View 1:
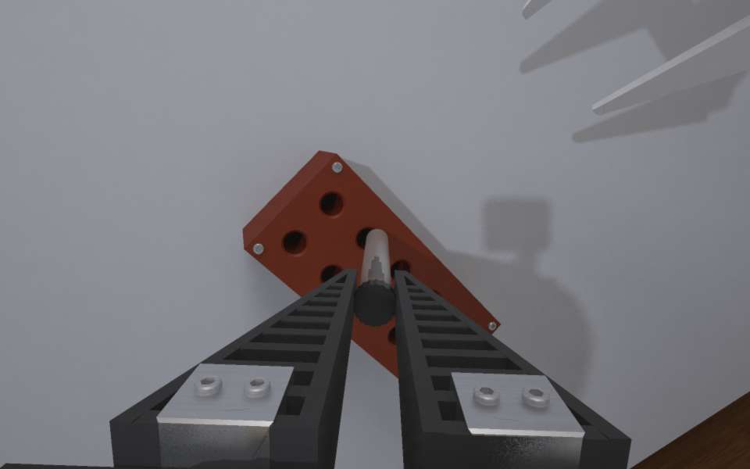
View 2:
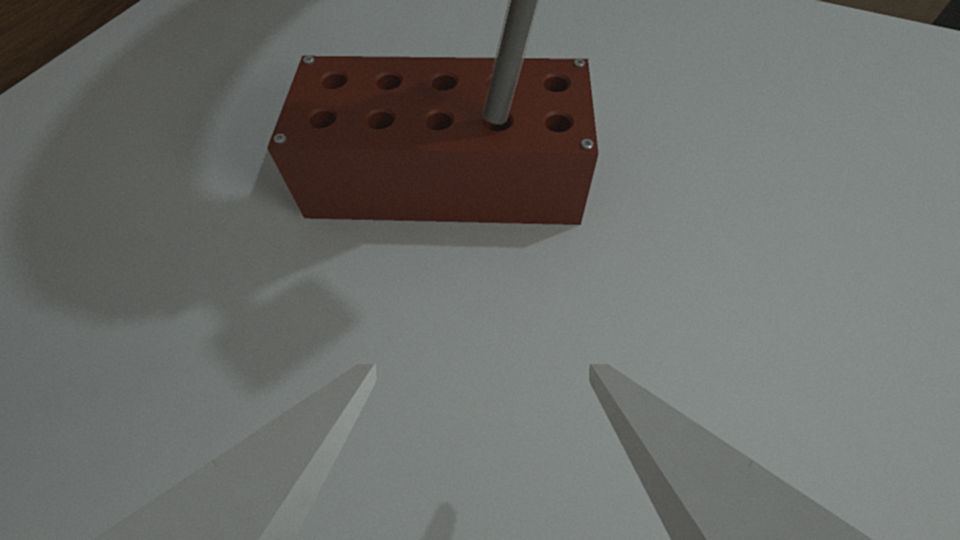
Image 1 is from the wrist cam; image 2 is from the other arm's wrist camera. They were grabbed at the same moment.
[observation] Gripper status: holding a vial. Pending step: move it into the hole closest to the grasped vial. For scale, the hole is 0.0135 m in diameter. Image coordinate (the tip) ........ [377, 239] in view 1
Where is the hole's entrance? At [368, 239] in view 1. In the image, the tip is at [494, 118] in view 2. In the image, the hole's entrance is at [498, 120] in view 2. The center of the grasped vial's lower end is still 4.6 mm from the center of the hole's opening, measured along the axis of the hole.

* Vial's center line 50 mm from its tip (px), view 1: [376, 261]
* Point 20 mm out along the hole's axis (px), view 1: [378, 247]
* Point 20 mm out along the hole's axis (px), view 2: [498, 87]
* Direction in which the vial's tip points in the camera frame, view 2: [-0.21, 0.67, 0.71]
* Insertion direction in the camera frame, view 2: [0.02, 0.53, 0.85]
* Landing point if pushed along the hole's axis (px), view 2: [494, 125]
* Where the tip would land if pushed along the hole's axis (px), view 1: [374, 237]

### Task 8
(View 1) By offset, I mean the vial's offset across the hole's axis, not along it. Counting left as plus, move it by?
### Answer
4 mm

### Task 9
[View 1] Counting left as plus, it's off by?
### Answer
-4 mm

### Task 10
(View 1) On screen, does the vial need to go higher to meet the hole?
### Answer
No

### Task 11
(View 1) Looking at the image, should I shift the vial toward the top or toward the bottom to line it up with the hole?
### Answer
Shift it toward the bottom of the image.

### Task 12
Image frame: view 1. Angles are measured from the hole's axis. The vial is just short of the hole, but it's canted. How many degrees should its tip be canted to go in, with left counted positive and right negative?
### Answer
+18°

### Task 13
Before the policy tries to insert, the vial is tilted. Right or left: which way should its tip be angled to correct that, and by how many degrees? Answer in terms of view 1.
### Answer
Left, 18 degrees
